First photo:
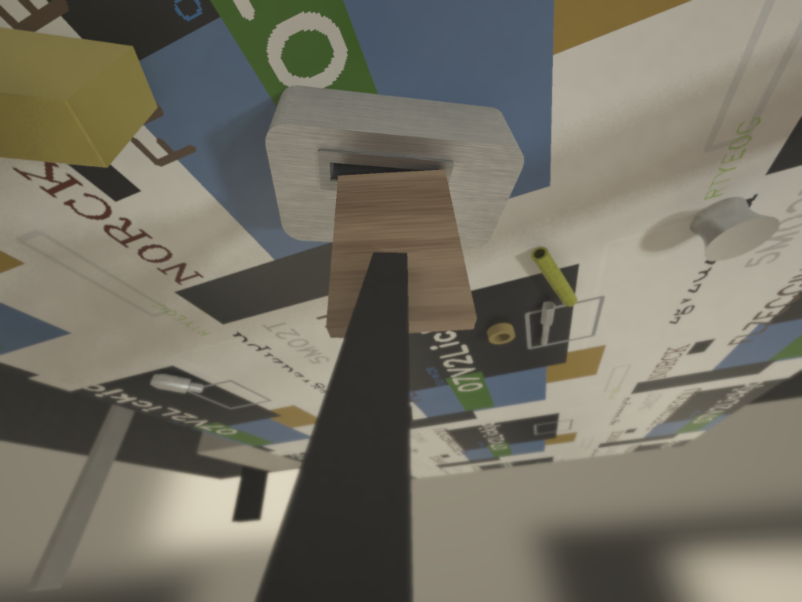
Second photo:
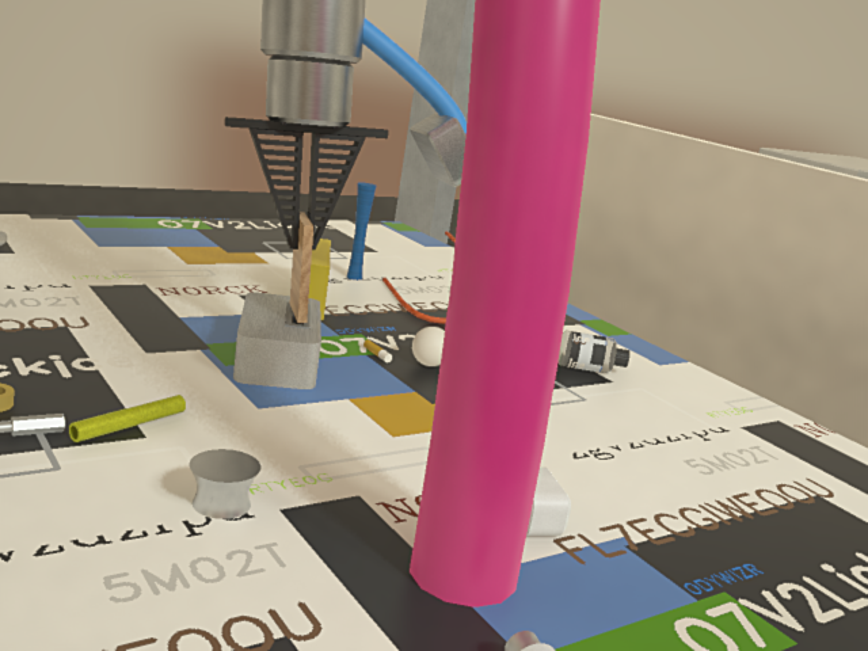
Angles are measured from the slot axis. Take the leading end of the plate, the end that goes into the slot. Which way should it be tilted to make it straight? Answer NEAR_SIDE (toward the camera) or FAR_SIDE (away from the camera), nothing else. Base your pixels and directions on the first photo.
FAR_SIDE
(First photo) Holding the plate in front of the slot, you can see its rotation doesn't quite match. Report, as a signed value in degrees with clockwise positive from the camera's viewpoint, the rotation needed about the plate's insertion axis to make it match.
+8.8 degrees
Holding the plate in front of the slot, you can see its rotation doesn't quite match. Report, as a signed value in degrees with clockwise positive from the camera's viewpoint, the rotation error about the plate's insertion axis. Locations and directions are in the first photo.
-8.8 degrees
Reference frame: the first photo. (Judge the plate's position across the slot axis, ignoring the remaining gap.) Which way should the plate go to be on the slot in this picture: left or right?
left
